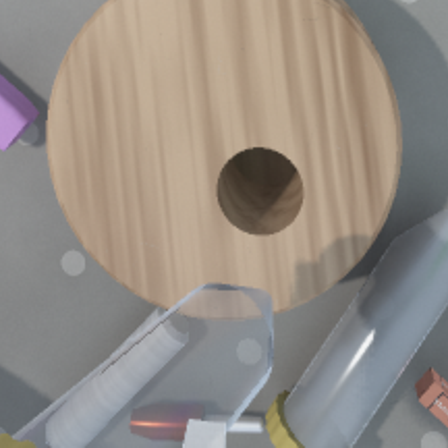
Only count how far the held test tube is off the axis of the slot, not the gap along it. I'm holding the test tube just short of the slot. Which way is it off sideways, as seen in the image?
Right.
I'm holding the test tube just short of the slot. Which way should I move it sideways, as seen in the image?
Left.
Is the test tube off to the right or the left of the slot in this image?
The right
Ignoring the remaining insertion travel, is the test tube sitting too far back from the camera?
Yes.
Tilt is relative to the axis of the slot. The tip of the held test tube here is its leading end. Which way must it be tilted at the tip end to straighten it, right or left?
left
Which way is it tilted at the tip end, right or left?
right
